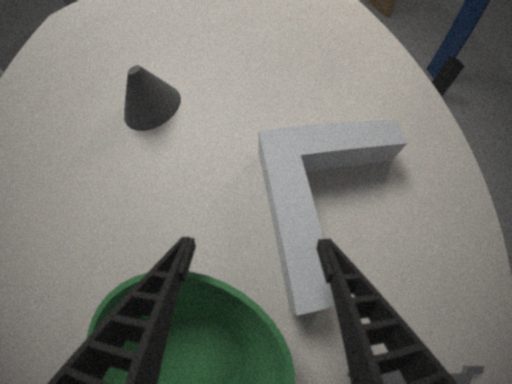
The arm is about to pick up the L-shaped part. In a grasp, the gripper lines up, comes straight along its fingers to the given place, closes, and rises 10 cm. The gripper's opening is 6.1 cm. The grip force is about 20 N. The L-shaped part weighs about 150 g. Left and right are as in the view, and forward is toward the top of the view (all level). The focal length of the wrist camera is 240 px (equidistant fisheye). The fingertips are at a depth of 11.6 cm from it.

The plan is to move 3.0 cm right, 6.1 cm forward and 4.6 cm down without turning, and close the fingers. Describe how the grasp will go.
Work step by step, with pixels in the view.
Open fingertips: (254, 174) and (332, 176)
Their height above the table: 0.7 cm
Way in: clear.
The fingers overlap it by 3.9 cm from their tips.
Width at the pads: 2.7 cm
Once gripped, the pads press on it head-on.
Weight: about 150 g
Center of mass: (320, 181)
The pads can hold that.
Answer: It's held firmly, and lifts cleanly.
